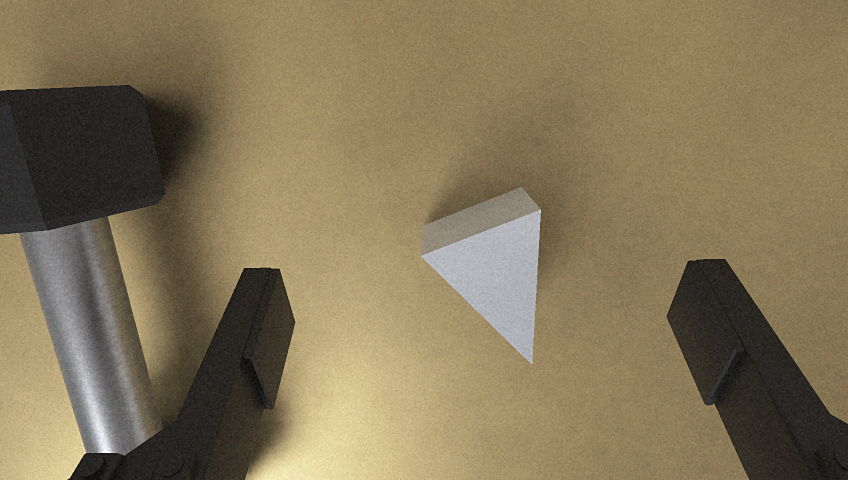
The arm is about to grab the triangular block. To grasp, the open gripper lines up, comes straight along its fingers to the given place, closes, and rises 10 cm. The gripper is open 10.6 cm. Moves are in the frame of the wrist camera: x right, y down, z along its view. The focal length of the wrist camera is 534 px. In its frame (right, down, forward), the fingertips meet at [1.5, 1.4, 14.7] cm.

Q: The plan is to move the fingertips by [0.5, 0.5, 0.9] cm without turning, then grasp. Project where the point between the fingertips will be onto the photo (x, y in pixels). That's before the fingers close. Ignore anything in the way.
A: [492, 305]

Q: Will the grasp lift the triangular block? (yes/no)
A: no
